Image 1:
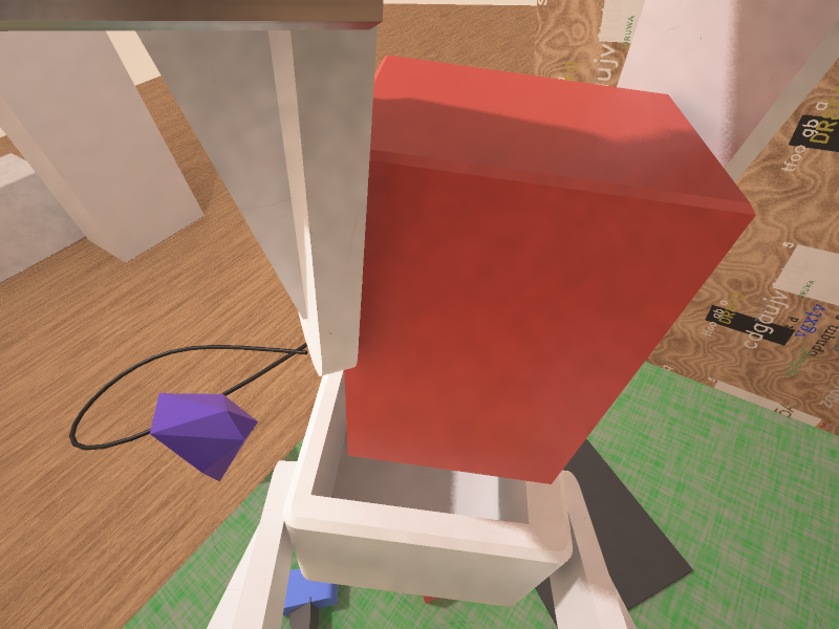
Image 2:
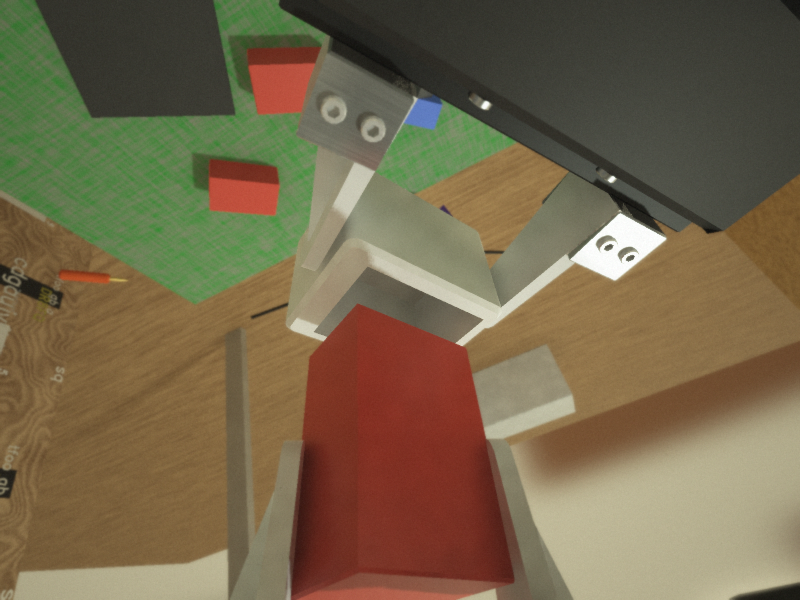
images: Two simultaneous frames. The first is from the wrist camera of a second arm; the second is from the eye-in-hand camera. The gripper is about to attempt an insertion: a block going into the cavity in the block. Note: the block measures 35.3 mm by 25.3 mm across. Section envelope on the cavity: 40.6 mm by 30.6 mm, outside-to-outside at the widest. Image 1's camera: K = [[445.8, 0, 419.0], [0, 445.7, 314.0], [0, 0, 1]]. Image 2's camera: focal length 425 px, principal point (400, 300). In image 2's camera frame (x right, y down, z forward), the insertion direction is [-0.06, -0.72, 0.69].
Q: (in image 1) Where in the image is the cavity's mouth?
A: (426, 434)
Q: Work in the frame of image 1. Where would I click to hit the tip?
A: (452, 408)
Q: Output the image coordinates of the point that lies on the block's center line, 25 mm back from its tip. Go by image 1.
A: (477, 321)
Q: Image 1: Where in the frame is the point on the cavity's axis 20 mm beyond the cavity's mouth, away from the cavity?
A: (440, 379)
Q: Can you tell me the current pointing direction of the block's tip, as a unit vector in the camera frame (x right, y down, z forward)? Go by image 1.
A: [-0.10, 0.68, 0.72]
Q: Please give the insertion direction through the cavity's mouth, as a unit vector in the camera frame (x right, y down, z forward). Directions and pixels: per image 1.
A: [-0.10, 0.68, 0.72]
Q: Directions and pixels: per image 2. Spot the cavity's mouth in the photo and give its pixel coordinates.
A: (398, 325)
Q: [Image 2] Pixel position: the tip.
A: (388, 350)
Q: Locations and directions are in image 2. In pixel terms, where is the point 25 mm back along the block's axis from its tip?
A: (393, 435)
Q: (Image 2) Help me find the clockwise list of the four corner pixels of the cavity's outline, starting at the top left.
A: (367, 266), (483, 319), (422, 370), (313, 332)
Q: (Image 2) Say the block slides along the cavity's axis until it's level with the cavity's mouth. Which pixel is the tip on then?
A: (386, 322)
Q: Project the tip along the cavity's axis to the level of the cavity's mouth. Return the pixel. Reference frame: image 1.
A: (445, 434)
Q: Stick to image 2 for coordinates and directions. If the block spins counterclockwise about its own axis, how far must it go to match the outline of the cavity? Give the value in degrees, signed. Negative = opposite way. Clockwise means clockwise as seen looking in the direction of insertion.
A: 0.6
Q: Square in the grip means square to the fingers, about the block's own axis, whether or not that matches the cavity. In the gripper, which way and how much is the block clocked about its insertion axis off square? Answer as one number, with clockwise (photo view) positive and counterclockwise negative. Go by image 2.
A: 29.2°
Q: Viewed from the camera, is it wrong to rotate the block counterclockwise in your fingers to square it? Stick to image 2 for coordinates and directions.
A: No
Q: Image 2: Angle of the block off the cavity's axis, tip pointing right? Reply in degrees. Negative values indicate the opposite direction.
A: -0.4
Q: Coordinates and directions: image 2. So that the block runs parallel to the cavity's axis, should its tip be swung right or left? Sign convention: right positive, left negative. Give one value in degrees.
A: 0.4
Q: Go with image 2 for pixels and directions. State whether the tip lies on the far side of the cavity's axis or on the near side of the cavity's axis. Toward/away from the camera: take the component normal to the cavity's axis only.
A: near side
